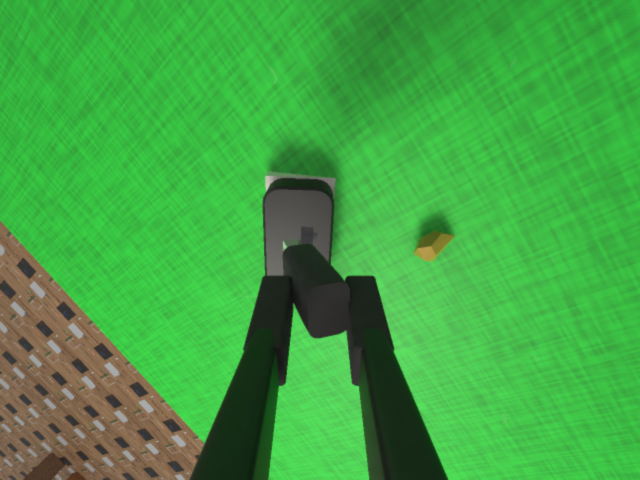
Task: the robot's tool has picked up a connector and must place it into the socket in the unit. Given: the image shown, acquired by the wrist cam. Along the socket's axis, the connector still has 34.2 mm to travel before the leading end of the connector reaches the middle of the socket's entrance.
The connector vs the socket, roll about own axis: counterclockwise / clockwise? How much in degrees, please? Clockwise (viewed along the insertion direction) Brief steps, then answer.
Across its tip, its midline runs from [280, 253] to [300, 250]
Matched to the socket, that would run from [280, 253] to [300, 251]
So it's rolled about 2° counterclockwise
So: counterclockwise, 2°

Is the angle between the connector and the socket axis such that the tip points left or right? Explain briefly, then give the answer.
Tip at [291, 252]
30 mm back along its center line: [310, 282]
If it were straight, that would be at [283, 293]
The difference has a component of 25.5 px right
At about 2.96 px/mm, that's 25.5 / 2.96 = 8.6 mm
Its back end leans asin(8.6 / 30) = 17° that way, so its tip points left
So: left

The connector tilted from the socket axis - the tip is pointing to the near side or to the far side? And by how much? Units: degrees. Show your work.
Tip at [291, 252]
30 mm back along its center line: [310, 282]
If it were straight, that would be at [283, 293]
The difference has a component of 10.8 px to the near side
At about 2.49 px/mm, that's 10.8 / 2.49 = 4.3 mm
Its back end leans asin(4.3 / 30) = 8° that way, so its tip points to the far side
So: far side, 8°

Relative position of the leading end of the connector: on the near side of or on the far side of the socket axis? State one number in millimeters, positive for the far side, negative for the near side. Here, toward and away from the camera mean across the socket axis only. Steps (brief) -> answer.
Tip at [291, 252], socket at [307, 236]
Gap along the axis ≈ 34.2 mm
Pushed straight in, it lands at [296, 222]
Its miss has a component of 13.1 px to the near side
Scale that way ≈ 1.72 px/mm
Offset = 13.1 / 1.72 = 7.6 mm
So: -7.6

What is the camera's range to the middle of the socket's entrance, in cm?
16.7 cm

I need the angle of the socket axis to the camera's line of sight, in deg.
25°

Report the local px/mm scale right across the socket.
1.9

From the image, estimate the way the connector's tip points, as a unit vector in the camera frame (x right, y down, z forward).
[-0.31, -0.28, 0.91]
